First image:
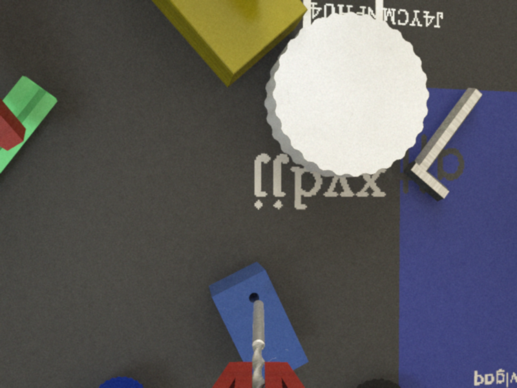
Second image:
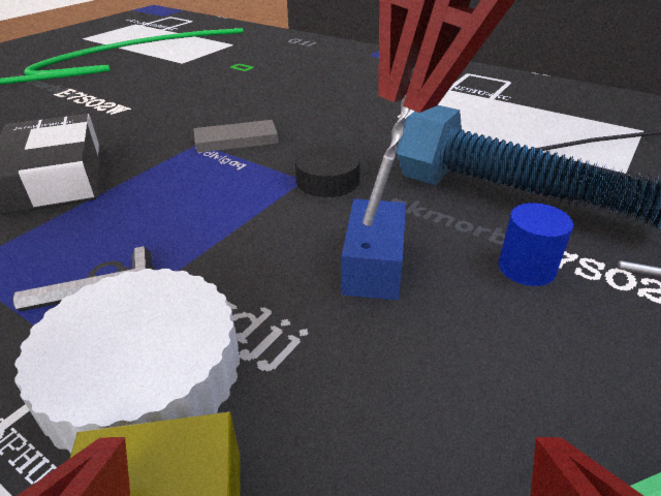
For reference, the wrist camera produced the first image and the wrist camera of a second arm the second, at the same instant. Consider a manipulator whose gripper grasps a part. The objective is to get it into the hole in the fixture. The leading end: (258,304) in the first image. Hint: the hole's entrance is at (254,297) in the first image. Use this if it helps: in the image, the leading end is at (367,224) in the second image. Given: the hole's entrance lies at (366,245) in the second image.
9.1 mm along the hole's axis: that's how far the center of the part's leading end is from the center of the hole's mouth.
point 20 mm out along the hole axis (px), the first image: (264,314)
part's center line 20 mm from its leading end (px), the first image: (258,336)
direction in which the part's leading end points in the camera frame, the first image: [0.00, -0.20, 0.98]
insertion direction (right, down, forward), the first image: [-0.17, -0.01, 0.99]
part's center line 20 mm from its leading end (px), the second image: (384,170)
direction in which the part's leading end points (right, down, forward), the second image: [-0.24, 0.81, 0.54]
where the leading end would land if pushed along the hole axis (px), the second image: (366,245)
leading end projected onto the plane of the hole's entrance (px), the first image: (254,297)
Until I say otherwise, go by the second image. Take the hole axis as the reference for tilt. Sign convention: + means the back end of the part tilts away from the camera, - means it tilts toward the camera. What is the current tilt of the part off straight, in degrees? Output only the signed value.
+5
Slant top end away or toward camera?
toward
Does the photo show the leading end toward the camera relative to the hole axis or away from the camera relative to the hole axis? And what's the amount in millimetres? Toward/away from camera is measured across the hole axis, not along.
0.0 mm
